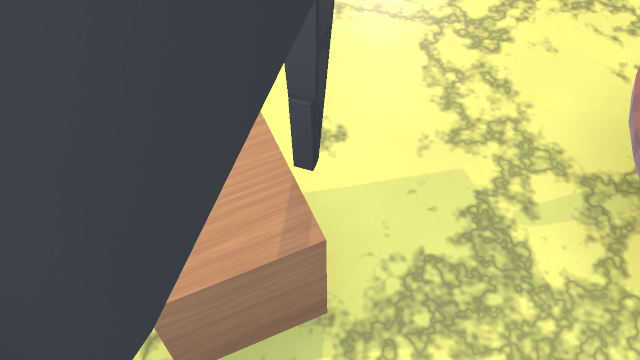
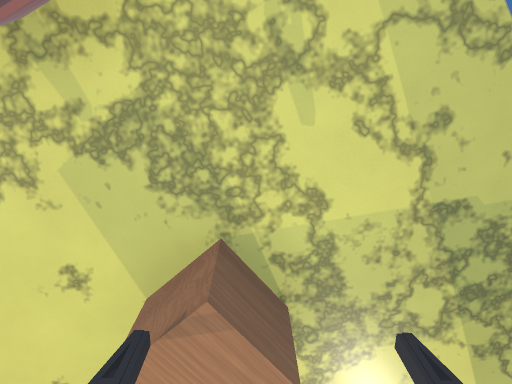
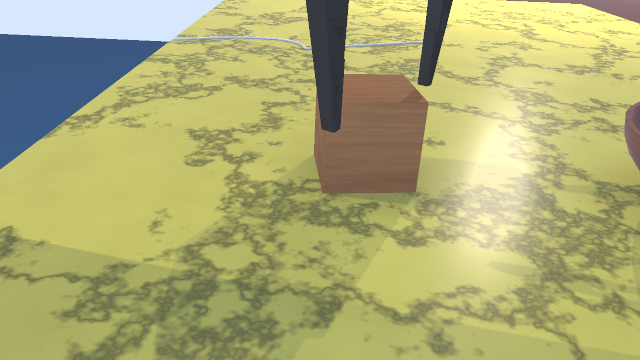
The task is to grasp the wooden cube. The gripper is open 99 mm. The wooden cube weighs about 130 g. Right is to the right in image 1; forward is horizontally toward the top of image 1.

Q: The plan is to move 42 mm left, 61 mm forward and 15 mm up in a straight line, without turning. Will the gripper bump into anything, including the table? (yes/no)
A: no
